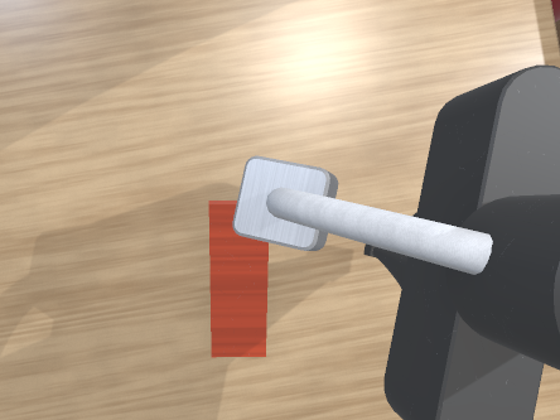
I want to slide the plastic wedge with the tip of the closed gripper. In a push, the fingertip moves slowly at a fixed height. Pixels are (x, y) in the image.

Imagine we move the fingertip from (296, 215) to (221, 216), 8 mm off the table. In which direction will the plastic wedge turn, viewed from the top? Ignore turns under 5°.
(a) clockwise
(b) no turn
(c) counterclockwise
c
